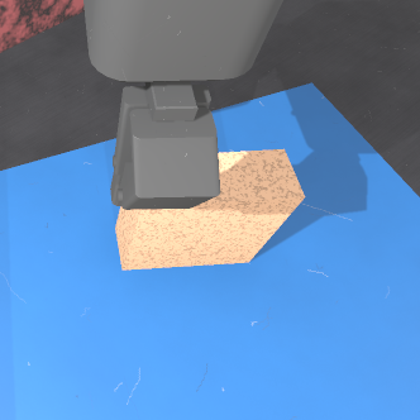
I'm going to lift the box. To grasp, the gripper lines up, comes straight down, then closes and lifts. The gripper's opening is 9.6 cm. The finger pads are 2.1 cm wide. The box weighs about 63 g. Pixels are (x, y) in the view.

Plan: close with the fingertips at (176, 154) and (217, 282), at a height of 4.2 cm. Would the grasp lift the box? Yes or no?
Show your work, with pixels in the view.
Way in: clear.
The fingers overlap it by 4.1 cm from their tips.
Width at the pads: 3.5 cm
Once gripped, the pads press on it about 10° from head-on.
Weight: about 63 g
Center of mass: (196, 215), 0.1 cm horizontally from the middle of where it's gripped
The pads can hold that.
Answer: Yes
